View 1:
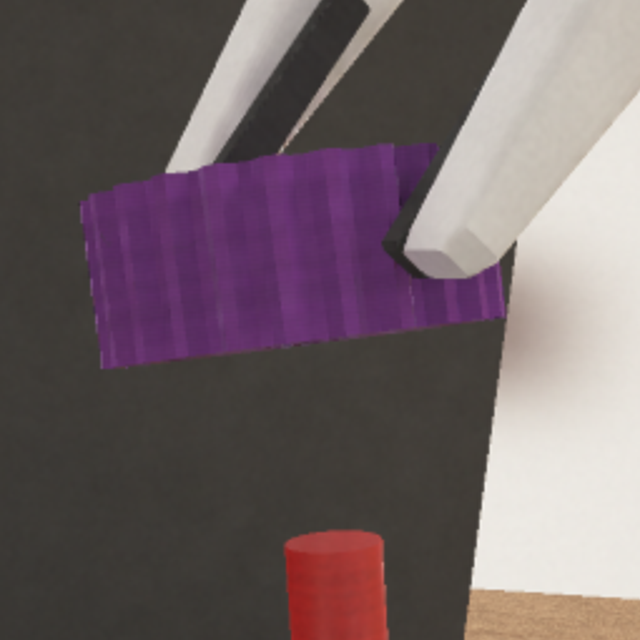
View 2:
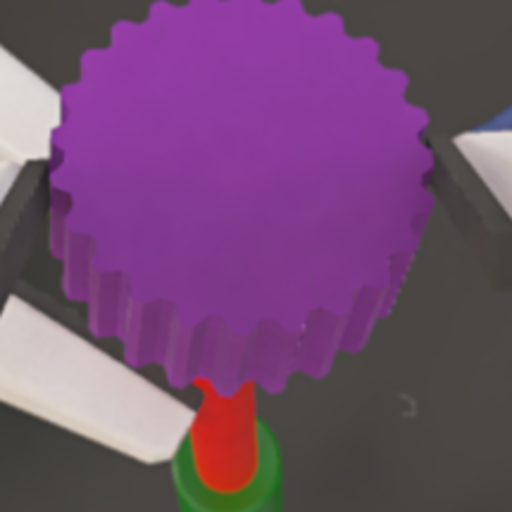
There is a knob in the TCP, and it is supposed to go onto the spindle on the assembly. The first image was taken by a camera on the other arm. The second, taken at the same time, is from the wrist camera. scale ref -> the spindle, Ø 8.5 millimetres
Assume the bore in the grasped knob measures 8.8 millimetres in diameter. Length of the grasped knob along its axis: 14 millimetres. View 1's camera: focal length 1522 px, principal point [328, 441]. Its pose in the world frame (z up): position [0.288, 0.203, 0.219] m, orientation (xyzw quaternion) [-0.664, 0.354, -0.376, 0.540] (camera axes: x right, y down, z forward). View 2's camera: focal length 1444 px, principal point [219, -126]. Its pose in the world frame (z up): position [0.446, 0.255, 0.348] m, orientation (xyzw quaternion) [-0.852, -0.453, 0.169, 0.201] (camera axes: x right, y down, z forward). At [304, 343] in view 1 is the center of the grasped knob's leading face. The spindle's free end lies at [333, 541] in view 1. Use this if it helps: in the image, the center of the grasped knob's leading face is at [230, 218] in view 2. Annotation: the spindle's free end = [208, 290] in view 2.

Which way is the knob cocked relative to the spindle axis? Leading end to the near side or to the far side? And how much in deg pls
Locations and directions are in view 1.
6° to the near side
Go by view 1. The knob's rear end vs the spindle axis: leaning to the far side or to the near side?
far side
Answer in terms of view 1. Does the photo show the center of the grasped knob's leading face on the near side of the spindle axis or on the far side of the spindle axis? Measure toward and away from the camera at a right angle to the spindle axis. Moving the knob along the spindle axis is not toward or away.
far side
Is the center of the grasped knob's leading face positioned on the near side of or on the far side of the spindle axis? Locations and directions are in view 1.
far side
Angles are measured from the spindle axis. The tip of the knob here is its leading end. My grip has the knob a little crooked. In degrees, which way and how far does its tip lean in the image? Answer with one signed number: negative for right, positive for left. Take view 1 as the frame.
-4°
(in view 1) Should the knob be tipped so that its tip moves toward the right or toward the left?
Its tip should move toward the left.
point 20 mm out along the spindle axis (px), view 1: [319, 311]
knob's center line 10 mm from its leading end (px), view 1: [289, 228]
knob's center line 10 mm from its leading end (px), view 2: [240, 168]
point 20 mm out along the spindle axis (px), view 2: [198, 204]
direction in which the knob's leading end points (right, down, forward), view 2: [-0.08, 0.64, 0.76]
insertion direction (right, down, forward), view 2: [0.04, 0.64, 0.77]
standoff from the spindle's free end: 17.1 mm
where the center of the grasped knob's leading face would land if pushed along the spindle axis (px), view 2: [235, 289]
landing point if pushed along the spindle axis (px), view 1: [316, 536]
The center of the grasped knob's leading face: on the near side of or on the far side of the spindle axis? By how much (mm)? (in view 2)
0.3 mm to the near side
